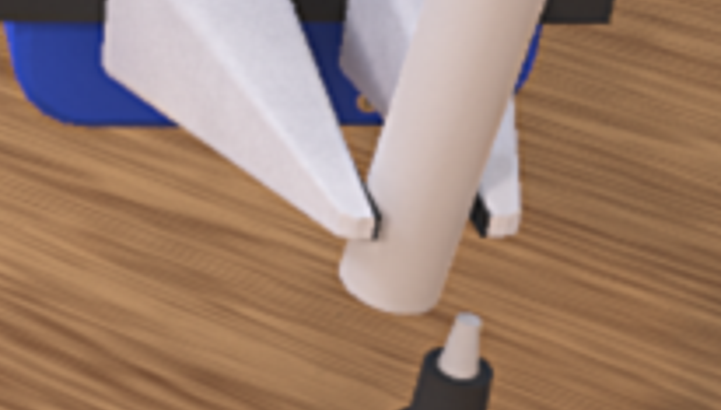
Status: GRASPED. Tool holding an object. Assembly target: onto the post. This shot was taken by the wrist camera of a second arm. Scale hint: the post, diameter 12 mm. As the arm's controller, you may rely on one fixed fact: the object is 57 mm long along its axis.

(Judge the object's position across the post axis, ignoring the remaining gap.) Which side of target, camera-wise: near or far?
Near.
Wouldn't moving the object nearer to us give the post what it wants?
No
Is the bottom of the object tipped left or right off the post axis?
left
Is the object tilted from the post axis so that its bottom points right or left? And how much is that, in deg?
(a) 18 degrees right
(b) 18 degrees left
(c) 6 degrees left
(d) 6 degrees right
c
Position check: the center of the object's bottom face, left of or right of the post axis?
left
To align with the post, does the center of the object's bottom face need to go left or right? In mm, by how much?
right, 12.5 mm
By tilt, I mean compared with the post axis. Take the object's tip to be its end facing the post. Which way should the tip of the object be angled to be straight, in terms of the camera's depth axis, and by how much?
Toward the camera, 3°
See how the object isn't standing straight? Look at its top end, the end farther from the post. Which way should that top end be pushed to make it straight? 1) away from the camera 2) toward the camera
1
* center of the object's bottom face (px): (388, 283)
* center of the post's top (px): (468, 319)
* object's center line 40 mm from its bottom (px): (467, 48)
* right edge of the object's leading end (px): (438, 299)
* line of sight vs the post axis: 59 degrees
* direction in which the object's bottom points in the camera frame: [-0.18, 0.84, 0.50]
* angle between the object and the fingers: 94 degrees
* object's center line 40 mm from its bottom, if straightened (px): (439, 34)
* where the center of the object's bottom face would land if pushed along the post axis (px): (379, 326)
